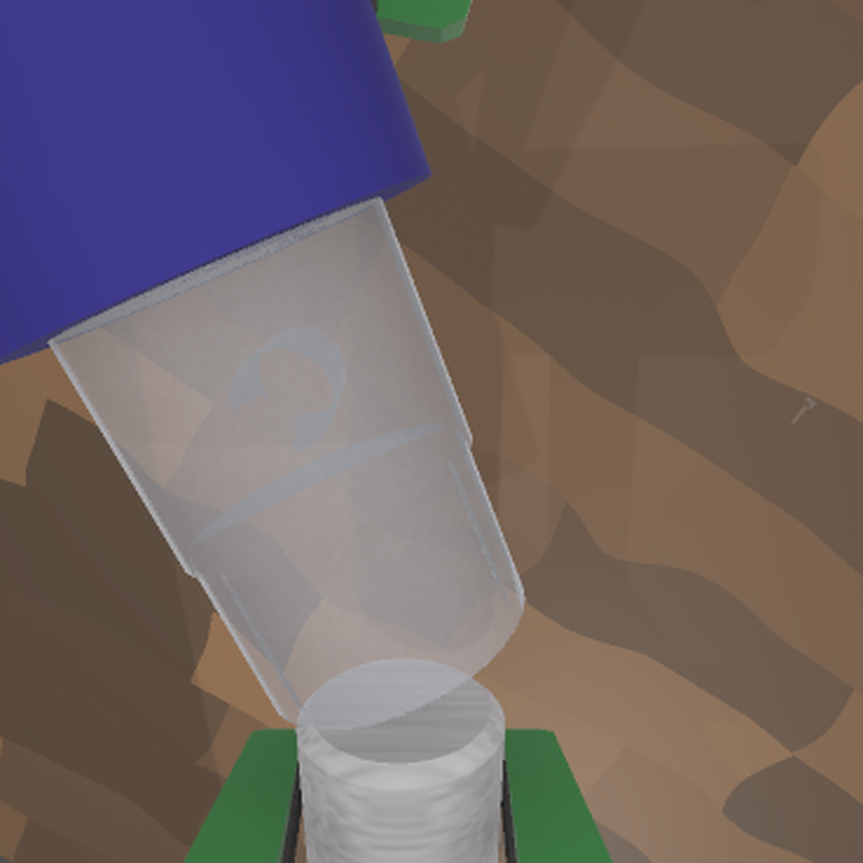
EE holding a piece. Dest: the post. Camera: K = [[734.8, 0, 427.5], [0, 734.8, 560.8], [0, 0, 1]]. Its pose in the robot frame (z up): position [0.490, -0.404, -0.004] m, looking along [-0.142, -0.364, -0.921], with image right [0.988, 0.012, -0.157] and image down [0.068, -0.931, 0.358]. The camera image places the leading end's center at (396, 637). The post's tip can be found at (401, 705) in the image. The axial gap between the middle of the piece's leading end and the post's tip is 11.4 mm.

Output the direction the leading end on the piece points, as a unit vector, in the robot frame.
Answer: [0.36, -0.92, -0.12]
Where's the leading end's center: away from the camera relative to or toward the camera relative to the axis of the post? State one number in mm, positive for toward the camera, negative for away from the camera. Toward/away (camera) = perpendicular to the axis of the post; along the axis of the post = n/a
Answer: 4.0
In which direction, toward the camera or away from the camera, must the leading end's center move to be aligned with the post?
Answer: Away
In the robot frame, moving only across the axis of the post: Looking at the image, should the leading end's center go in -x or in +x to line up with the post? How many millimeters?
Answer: 0.4 mm -x
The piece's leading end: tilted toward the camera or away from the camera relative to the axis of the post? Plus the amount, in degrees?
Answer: 0.4° away
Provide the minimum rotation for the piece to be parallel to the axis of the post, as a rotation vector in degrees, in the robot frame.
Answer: [-5, 1, -21]
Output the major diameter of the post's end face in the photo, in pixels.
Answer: 178
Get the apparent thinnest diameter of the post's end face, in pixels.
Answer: 104
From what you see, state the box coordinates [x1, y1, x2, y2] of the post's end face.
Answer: [311, 658, 489, 762]
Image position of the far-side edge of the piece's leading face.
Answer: (395, 578)
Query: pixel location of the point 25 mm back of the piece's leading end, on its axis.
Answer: (290, 419)
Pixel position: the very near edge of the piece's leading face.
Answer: (397, 719)
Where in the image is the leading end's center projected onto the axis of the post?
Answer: (399, 618)
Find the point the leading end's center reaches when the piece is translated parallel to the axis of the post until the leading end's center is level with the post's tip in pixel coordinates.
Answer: (397, 726)
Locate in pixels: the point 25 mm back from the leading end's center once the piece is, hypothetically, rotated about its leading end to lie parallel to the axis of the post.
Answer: (392, 399)
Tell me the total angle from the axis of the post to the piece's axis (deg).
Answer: 21.9
